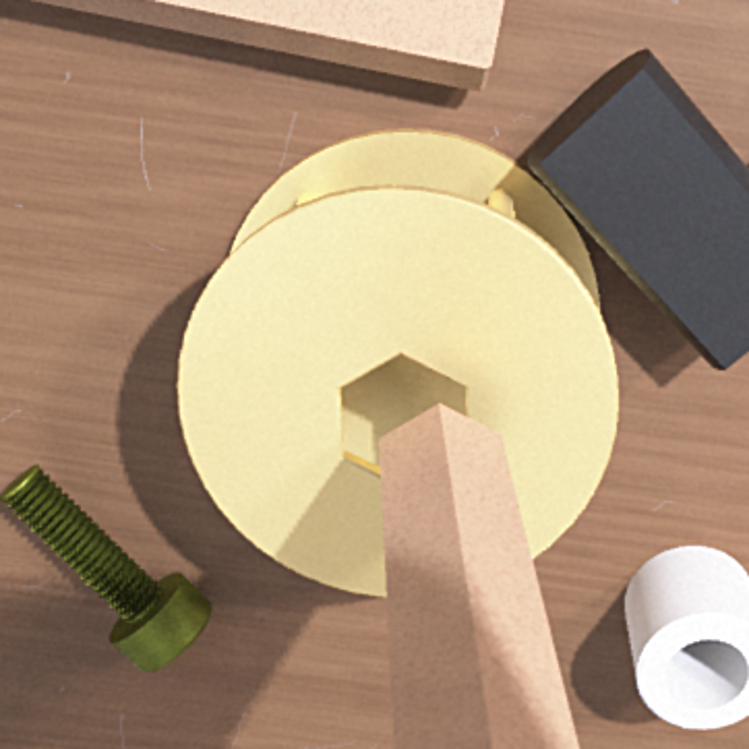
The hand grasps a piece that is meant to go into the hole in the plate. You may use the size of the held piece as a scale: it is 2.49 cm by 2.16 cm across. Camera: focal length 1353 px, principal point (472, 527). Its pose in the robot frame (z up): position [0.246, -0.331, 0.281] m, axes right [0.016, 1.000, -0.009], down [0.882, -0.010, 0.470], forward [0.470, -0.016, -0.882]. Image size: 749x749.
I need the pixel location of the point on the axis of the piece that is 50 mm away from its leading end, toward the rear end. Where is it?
(461, 610)
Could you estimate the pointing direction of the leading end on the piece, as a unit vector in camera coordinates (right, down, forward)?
[-0.08, -0.46, 0.88]
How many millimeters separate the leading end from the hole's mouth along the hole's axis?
12.1 mm
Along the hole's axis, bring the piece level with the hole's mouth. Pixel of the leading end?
(442, 437)
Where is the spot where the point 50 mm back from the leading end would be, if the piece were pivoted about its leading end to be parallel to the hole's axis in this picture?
(430, 612)
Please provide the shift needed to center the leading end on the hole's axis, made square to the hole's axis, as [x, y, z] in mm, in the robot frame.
[-3.0, -7.2, 0.0]
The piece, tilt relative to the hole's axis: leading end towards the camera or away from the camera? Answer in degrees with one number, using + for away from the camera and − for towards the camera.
1
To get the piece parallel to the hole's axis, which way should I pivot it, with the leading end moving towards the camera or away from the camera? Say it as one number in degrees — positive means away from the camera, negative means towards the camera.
-1
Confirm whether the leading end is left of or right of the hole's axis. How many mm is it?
Right, 7.6 mm
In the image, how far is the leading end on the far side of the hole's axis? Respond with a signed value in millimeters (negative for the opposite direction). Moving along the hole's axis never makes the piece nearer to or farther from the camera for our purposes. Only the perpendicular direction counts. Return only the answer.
2.1
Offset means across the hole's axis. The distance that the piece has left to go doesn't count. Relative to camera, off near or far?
Far
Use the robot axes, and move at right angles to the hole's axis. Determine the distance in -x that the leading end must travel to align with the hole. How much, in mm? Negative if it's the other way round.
3.0
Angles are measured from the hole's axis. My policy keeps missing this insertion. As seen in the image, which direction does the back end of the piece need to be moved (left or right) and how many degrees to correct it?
Left, 5 degrees
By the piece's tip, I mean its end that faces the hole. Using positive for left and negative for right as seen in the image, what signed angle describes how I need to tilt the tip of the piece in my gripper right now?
-5°
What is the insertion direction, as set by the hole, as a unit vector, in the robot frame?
[0.00, 0.00, -1.00]
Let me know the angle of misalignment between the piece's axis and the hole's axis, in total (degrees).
5 degrees
